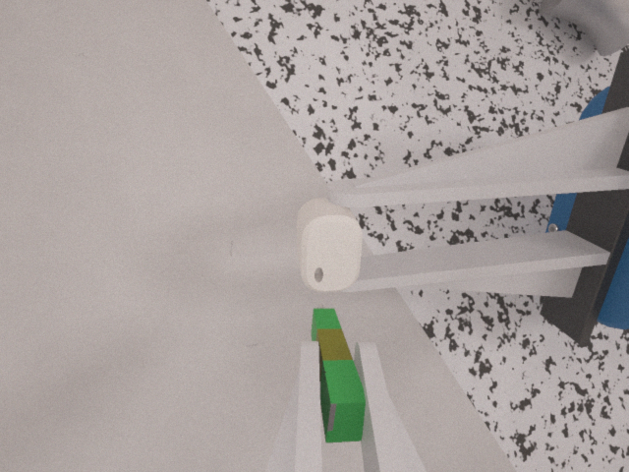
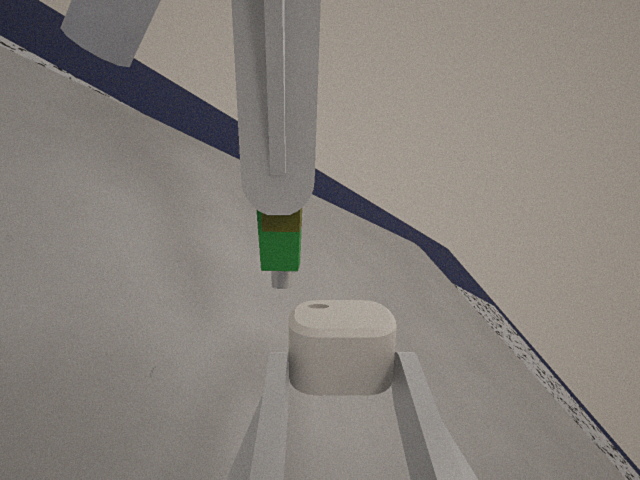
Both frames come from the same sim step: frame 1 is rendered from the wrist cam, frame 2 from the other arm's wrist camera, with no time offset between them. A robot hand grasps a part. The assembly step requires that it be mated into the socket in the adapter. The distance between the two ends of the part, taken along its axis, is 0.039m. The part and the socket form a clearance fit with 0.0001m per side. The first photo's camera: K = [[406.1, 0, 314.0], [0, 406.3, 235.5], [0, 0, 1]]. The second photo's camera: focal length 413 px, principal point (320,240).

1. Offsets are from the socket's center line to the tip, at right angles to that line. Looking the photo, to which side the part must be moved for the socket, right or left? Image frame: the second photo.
Right
